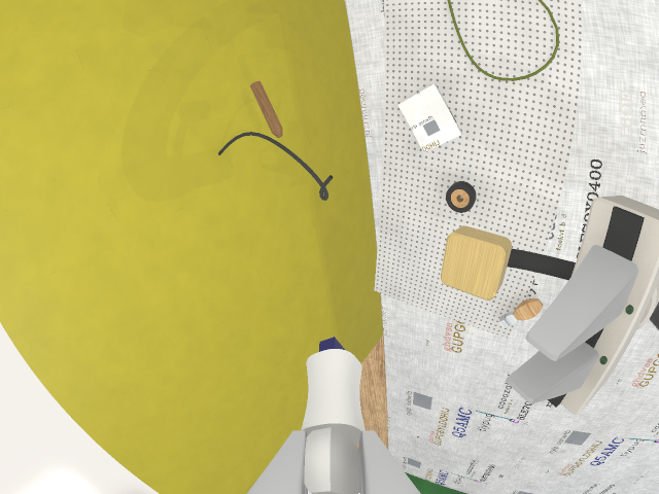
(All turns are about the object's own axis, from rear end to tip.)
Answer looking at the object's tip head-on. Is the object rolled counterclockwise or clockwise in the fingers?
Clockwise
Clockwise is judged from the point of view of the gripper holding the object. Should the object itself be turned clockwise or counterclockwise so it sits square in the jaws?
Clockwise
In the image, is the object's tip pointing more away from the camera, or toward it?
Away
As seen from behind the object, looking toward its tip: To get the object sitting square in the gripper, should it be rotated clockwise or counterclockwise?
Clockwise
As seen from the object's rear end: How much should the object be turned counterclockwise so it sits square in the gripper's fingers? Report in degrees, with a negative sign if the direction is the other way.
-28
